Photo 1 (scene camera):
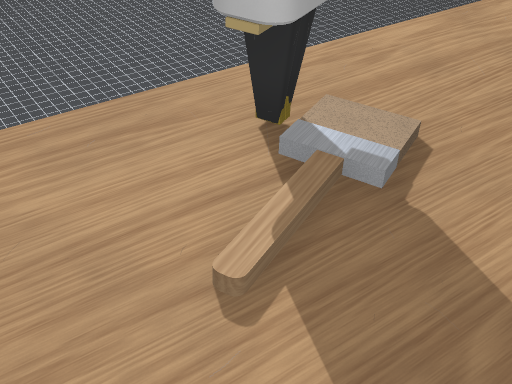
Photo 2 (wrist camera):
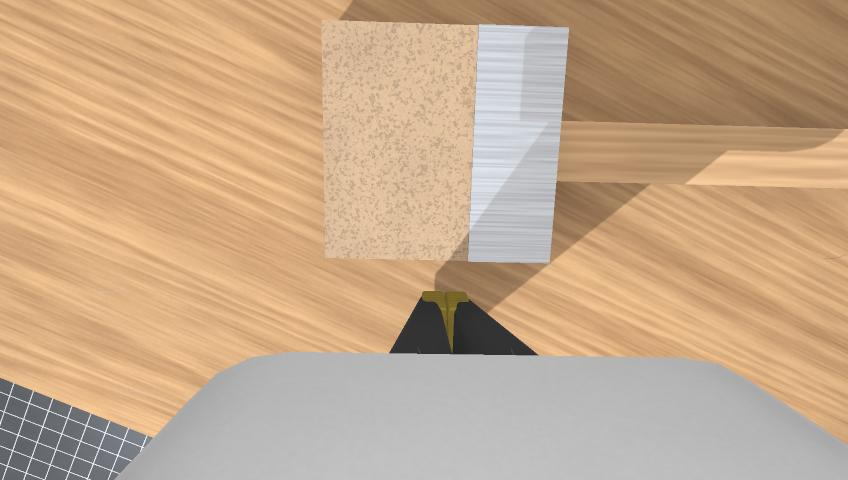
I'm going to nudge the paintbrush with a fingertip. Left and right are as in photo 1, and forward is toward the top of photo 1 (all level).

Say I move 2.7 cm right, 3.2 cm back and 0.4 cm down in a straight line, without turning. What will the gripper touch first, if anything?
The paintbrush
